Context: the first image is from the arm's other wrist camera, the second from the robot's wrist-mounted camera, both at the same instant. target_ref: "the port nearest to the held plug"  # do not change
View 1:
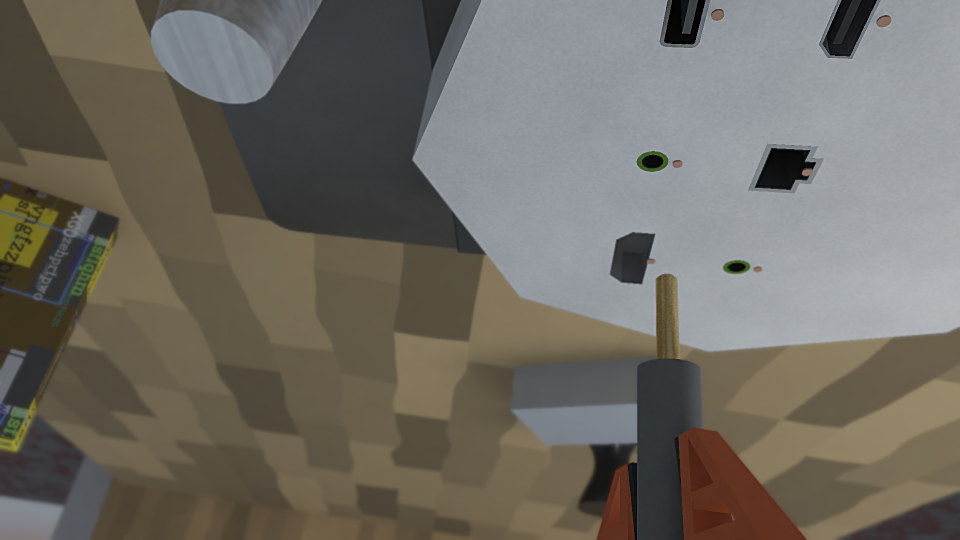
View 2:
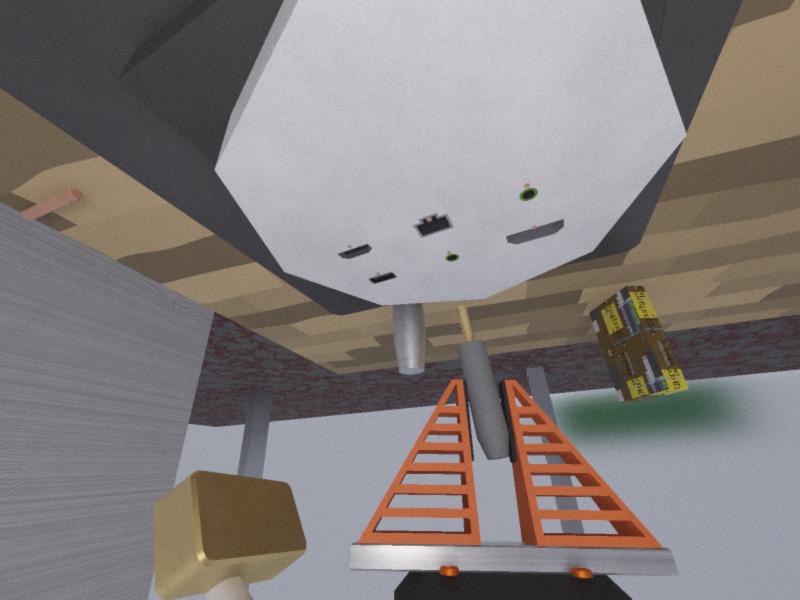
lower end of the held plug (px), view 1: [666, 276]
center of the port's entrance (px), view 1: [652, 161]
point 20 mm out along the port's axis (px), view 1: [652, 242]
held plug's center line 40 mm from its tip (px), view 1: [671, 499]
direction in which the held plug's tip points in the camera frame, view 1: [0.10, -0.89, 0.45]
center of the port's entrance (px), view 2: [452, 257]
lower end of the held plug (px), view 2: [461, 306]
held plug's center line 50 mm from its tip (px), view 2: [492, 432]
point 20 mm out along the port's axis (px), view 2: [457, 295]
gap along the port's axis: 0.027 m
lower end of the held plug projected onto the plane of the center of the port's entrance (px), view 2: [453, 253]
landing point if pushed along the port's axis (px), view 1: [665, 166]
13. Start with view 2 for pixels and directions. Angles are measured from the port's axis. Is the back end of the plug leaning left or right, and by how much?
Right, 5°
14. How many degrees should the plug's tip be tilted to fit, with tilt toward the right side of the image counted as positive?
5°
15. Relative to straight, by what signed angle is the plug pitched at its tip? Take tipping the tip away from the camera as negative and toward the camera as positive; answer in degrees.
-3°
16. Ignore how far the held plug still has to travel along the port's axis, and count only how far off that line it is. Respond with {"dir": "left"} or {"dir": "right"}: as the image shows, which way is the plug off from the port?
{"dir": "right"}
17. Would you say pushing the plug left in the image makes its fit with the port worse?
No
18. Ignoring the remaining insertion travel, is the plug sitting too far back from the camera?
No.
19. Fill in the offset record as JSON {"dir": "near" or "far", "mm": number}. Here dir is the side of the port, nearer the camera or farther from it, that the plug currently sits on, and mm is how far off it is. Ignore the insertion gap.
{"dir": "near", "mm": 3}
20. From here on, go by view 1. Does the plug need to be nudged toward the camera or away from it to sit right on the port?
Toward it
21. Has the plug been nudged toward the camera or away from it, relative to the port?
Away from it
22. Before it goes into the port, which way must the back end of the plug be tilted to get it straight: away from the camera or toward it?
The back end must be tilted 5° toward the camera.
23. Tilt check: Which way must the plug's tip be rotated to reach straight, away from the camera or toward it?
The tip must be rotated 5° away from the camera.
